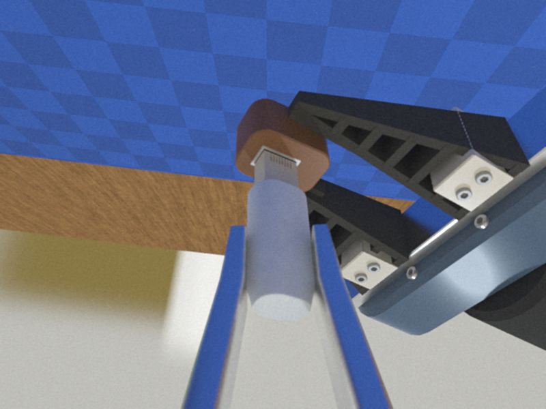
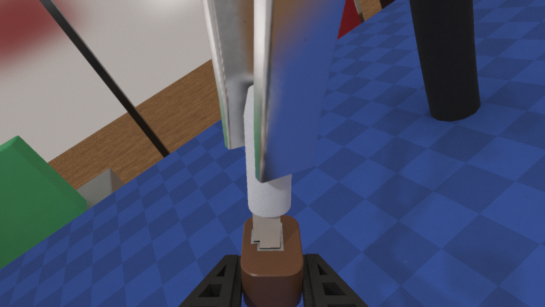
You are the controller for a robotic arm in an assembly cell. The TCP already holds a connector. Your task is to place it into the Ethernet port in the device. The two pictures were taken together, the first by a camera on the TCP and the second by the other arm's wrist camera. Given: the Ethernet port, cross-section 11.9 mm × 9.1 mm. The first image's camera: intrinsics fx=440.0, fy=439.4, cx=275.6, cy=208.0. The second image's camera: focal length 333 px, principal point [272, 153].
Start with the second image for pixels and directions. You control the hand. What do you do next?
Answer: It's lined up and straight, so slide it straight in.
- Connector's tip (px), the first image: [275, 163]
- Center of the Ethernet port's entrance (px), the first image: [275, 162]
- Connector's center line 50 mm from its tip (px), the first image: [281, 301]
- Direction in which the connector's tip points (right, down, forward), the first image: [-0.03, -0.73, 0.68]
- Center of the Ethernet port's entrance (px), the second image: [270, 236]
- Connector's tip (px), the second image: [269, 235]
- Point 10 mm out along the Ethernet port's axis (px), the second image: [269, 213]
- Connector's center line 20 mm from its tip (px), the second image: [269, 188]
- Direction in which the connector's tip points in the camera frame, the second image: [0.01, 0.87, 0.49]
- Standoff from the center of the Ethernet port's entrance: 0 mm
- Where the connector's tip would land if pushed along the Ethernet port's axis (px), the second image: [269, 236]
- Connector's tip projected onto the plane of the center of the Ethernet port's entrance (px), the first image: [275, 162]
